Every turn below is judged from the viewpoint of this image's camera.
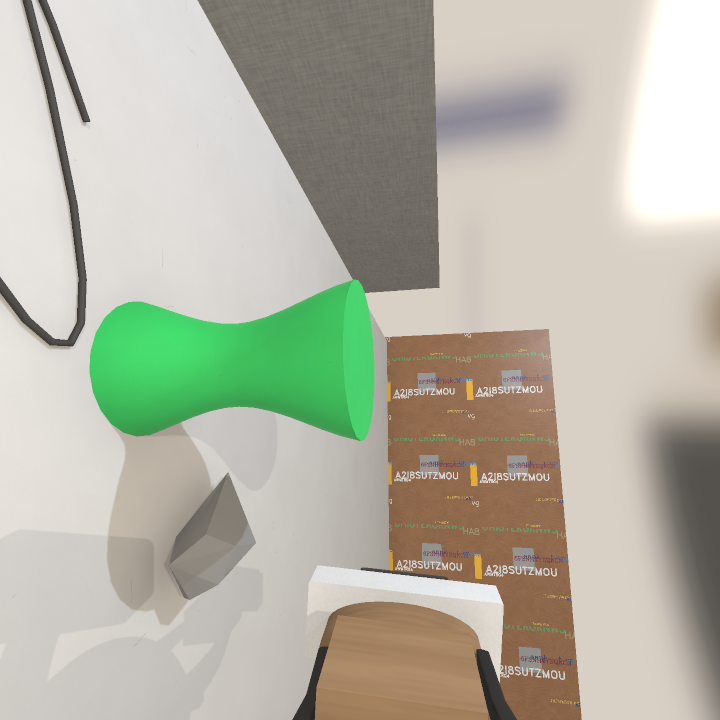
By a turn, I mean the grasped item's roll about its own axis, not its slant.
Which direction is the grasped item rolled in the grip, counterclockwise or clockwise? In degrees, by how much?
5° clockwise
